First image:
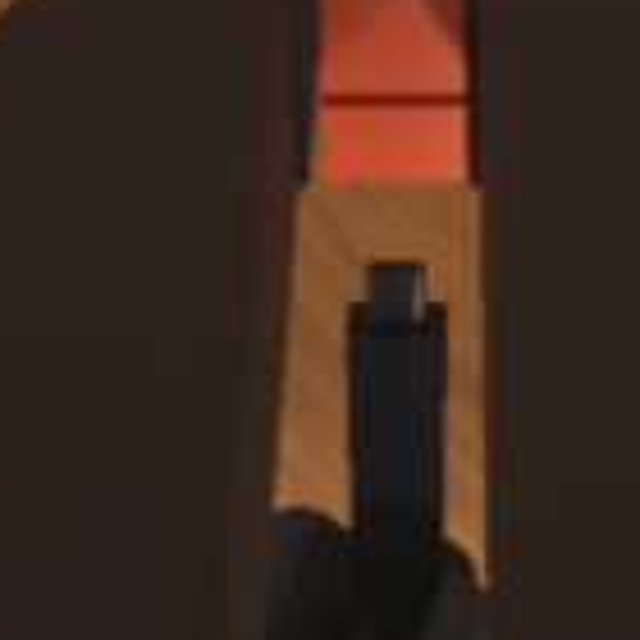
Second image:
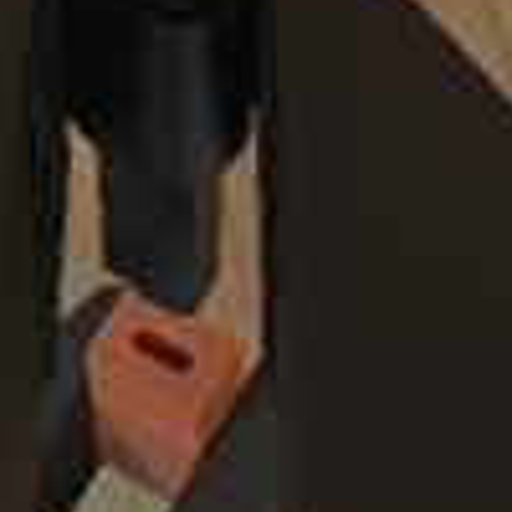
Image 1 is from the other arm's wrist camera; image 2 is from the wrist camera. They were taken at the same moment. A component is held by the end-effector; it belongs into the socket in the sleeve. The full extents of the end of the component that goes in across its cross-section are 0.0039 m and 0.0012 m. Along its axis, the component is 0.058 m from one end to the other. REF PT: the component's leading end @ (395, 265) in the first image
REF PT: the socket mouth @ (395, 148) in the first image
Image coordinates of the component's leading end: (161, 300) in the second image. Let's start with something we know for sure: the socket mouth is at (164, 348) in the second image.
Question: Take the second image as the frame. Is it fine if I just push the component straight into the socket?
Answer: Yes. It's lined up and straight, so guide it straight in.
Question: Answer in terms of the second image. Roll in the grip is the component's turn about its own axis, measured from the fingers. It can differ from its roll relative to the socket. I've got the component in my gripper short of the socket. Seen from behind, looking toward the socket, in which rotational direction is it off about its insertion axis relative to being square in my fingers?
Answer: Clockwise
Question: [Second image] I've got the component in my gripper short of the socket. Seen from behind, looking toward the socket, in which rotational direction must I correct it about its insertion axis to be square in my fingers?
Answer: Counter-clockwise
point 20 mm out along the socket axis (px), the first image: (397, 383)
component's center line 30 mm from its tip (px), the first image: (399, 584)
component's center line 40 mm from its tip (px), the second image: (157, 16)
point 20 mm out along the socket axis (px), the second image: (159, 237)
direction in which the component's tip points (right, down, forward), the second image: [-0.01, 0.49, 0.87]
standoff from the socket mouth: 0.96 cm
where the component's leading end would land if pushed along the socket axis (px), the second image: (163, 350)
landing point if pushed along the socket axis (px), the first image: (394, 149)
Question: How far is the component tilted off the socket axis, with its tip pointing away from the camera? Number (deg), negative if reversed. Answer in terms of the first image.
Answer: -1
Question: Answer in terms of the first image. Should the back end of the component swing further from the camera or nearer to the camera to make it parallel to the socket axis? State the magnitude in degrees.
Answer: nearer, 1 degree
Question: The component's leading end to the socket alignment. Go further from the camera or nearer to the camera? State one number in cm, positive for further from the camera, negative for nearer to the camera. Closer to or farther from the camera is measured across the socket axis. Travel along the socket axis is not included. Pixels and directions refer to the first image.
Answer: 0.02
